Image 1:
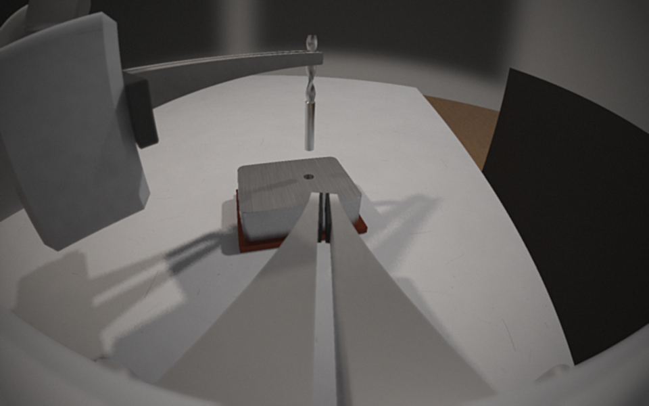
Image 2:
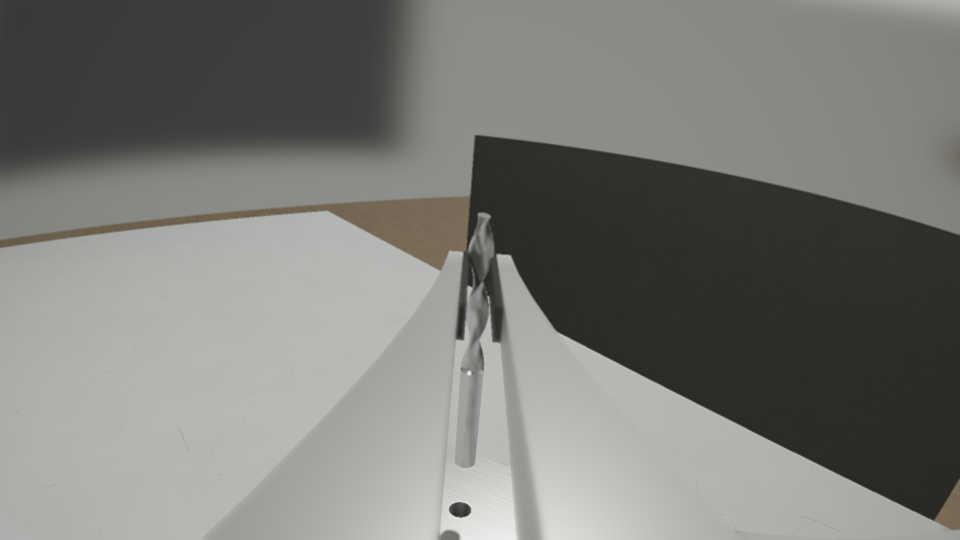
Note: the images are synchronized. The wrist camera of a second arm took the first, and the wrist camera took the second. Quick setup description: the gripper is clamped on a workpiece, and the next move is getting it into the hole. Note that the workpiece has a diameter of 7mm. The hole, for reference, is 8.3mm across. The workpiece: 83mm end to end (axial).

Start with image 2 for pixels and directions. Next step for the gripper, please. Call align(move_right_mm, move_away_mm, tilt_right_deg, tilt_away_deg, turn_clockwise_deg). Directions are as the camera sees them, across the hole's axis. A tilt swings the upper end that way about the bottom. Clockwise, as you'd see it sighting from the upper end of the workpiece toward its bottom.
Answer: align(-0.3, 0.2, 0, 0, 0)
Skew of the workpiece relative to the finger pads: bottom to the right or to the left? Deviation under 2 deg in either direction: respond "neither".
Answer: neither
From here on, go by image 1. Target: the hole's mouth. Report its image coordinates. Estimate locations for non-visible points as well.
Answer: (308, 176)
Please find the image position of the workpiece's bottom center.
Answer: (309, 149)
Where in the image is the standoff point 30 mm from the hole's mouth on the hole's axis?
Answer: (309, 141)
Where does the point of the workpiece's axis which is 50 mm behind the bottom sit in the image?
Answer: (310, 83)
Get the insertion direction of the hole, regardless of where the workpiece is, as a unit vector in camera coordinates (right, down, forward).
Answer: [-0.04, 0.82, 0.58]
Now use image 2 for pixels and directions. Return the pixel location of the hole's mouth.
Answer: (460, 509)
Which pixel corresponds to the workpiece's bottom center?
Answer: (464, 462)
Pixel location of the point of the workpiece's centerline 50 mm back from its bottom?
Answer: (475, 328)
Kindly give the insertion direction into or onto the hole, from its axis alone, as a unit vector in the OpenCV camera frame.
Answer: [-0.08, 0.95, 0.30]
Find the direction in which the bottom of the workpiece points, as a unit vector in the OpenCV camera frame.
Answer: [-0.07, 0.95, 0.30]
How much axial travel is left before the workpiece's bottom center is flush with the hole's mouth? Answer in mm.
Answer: 23.3 mm
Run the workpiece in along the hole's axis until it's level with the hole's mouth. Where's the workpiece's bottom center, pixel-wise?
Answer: (461, 510)
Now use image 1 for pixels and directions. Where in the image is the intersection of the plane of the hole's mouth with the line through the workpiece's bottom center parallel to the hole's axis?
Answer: (308, 176)
